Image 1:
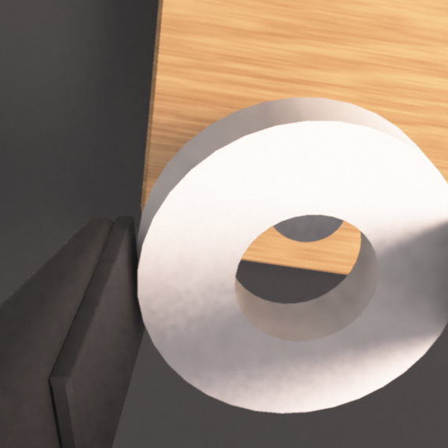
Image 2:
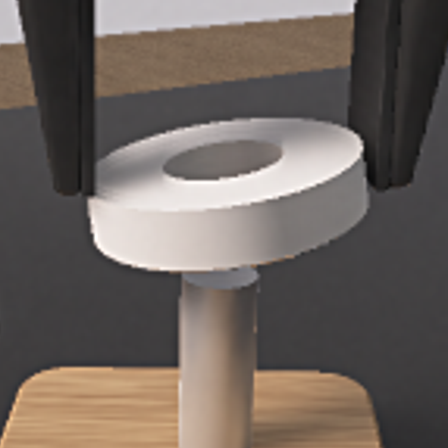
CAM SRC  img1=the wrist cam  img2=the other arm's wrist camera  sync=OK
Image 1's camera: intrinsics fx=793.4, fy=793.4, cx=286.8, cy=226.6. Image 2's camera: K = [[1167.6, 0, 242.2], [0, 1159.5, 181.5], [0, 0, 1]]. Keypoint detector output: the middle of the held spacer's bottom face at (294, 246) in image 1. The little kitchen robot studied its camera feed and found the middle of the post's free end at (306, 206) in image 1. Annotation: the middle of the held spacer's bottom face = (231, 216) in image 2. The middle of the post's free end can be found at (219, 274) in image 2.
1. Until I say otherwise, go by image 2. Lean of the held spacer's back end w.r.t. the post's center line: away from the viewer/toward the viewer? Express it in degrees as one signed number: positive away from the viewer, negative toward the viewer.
-2
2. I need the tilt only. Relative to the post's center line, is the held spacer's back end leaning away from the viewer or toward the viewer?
Toward
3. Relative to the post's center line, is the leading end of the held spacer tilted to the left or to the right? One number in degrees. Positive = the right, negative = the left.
9
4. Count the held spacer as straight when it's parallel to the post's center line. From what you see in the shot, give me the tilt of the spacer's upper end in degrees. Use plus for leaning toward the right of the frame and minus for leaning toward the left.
-9°
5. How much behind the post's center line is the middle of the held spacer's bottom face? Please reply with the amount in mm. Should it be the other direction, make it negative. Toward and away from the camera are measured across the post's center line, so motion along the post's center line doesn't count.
2
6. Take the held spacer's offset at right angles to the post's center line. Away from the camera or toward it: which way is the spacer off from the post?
away
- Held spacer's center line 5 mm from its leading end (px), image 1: (301, 263)
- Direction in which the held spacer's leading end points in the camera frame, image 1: [-0.17, -0.45, 0.88]
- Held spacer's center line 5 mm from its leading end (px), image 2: (226, 186)
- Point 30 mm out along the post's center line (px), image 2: (225, 87)
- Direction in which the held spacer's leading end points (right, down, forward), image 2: [0.13, 0.94, 0.32]
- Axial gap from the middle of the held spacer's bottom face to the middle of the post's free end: 9 mm
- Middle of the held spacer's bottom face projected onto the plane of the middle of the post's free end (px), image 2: (229, 270)
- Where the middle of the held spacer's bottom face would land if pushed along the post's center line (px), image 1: (294, 216)
